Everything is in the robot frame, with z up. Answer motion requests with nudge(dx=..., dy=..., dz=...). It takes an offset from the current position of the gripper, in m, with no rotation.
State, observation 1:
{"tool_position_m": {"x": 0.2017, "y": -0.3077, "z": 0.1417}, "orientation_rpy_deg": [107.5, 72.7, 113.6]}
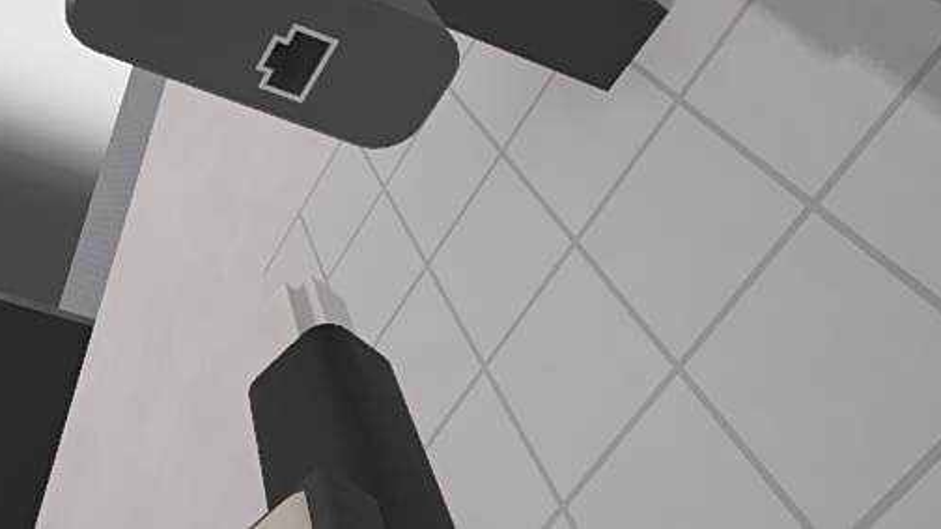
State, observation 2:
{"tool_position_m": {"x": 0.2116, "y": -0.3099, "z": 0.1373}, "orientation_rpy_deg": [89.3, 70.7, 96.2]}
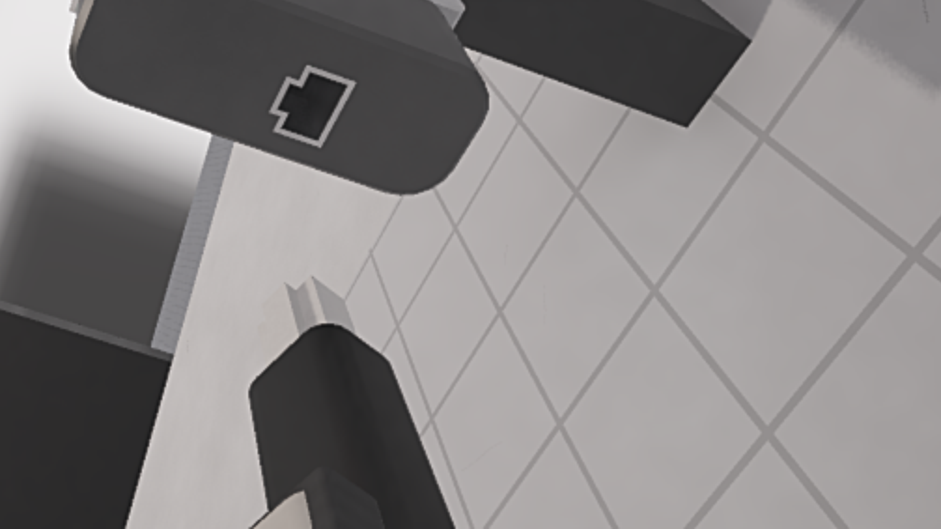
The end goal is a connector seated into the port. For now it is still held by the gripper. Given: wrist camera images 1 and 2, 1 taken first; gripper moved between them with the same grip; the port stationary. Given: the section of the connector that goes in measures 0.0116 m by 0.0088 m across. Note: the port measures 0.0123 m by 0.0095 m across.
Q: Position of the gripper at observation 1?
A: {"x": 0.2017, "y": -0.3077, "z": 0.1417}
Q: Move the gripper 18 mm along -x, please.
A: nudge(dx=-0.0180, dy=0.0000, dz=0.0000)
